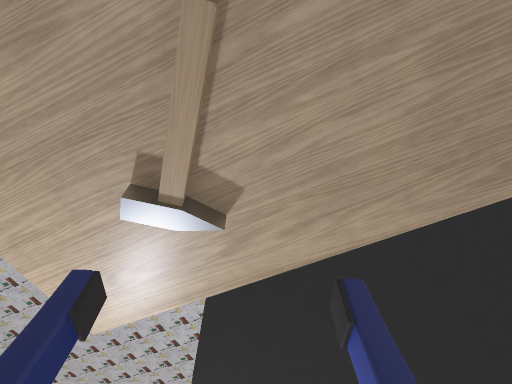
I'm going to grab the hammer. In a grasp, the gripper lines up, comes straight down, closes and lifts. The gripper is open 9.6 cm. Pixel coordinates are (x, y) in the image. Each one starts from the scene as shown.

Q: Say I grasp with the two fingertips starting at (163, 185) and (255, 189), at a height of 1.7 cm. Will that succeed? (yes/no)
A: no

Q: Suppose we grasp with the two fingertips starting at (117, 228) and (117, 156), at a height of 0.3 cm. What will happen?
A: The fingers miss it, and close on air.

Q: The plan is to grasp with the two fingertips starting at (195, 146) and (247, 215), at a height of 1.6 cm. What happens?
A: A finger hits the hammer on the way in.
